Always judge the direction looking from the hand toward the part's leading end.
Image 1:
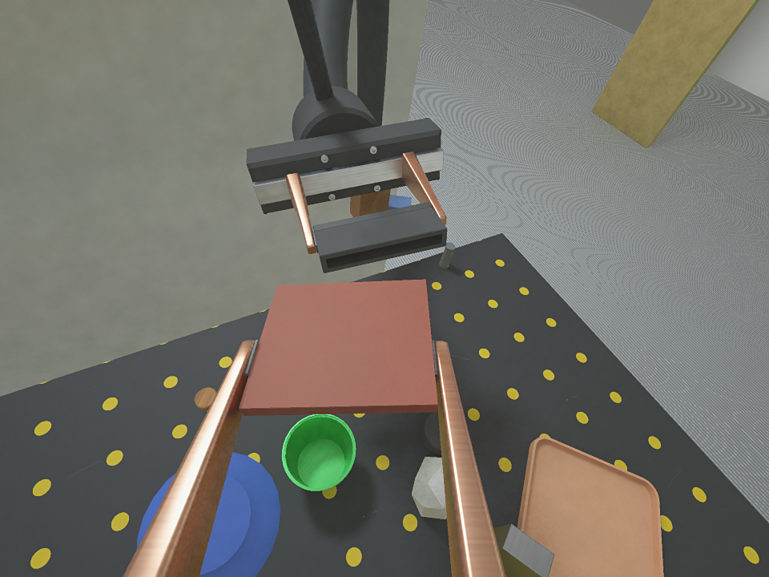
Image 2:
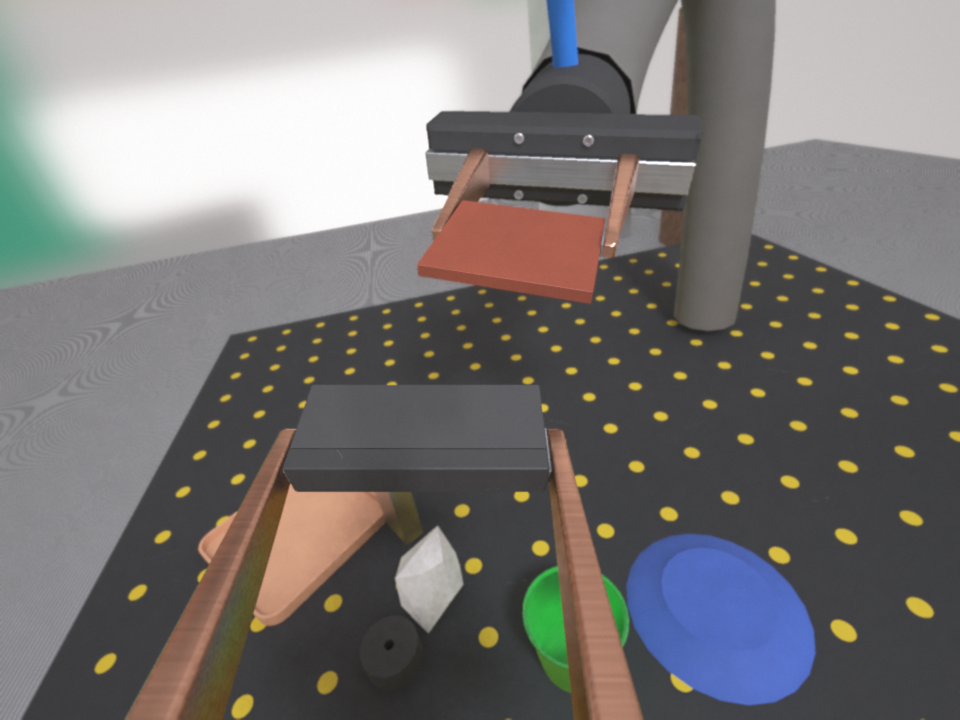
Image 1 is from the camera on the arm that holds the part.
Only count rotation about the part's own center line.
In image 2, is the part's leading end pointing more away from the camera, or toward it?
toward
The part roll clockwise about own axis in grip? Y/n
no
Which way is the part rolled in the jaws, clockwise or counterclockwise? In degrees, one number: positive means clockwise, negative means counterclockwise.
-3
